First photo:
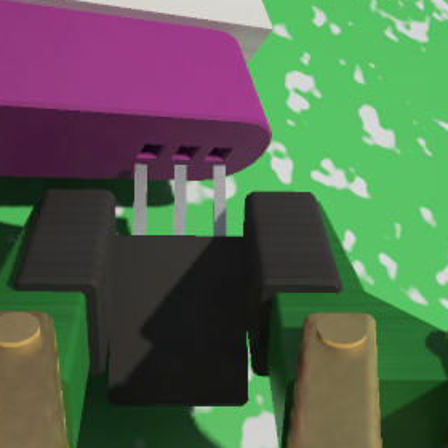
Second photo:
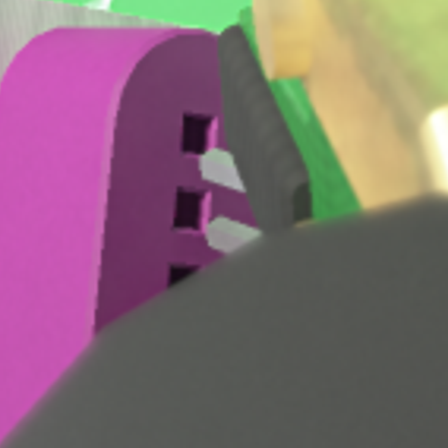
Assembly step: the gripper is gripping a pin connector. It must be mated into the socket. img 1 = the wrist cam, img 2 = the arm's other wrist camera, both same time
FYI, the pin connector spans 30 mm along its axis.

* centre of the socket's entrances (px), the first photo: (185, 153)
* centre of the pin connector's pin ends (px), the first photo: (180, 166)
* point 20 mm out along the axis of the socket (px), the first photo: (228, 290)
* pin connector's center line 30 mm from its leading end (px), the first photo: (178, 403)
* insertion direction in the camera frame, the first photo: [-0.27, -0.86, 0.43]
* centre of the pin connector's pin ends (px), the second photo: (214, 230)
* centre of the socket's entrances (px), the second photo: (191, 211)
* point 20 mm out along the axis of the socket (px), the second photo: (405, 248)
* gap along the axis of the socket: 1.8 mm
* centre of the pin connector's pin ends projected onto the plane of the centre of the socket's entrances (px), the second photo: (197, 227)
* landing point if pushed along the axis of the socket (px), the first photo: (176, 155)

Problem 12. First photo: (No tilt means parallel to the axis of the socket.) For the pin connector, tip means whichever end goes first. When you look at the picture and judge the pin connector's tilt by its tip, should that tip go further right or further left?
The tip should go further left.

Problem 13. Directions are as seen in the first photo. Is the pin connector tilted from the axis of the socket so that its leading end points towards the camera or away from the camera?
towards

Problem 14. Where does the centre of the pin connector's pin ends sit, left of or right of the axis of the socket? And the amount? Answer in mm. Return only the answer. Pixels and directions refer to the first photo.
left, 1.2 mm

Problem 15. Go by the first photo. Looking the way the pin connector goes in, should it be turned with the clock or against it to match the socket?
With it

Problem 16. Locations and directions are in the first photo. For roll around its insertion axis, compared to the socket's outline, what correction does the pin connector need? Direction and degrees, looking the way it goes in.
Clockwise 27°

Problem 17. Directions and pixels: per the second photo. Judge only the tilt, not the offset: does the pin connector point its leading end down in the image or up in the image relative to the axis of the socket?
up

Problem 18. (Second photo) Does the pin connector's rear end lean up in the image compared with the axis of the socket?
no

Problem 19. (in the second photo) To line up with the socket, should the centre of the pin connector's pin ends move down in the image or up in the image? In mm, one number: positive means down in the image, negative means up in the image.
-1.0

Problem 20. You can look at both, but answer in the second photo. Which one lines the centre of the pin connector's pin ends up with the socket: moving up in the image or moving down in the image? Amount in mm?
up, 1.0 mm

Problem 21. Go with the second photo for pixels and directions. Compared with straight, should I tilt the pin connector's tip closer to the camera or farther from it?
Farther from the camera.

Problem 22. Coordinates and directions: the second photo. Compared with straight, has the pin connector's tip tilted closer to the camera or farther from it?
Closer to the camera.
